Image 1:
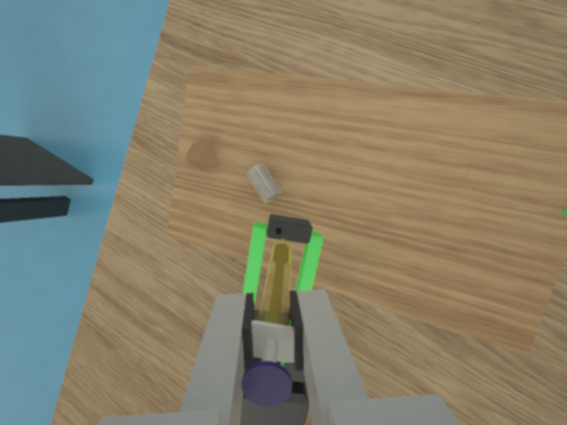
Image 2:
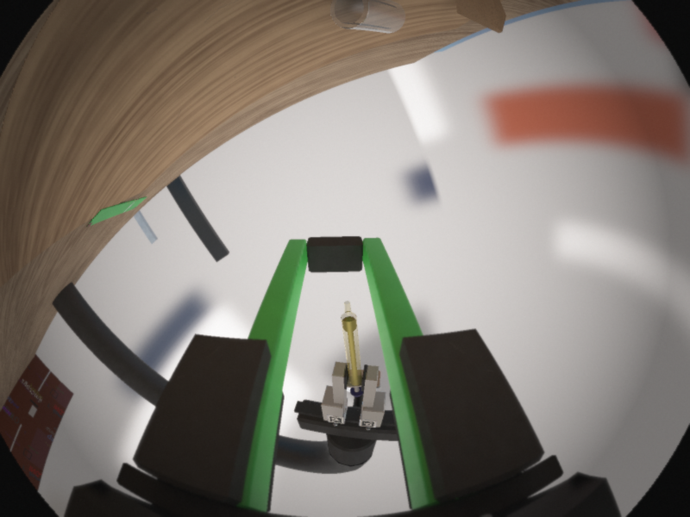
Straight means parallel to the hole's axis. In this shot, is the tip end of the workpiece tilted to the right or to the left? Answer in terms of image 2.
It's tilted to the left.

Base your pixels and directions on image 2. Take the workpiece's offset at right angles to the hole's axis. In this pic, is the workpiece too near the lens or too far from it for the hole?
Too far

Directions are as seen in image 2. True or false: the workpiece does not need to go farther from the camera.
True

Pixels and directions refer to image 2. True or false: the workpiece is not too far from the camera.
False

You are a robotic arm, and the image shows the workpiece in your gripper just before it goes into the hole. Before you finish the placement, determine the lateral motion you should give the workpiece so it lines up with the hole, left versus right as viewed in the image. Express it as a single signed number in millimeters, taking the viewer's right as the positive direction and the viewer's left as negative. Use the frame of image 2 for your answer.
+1.0 mm
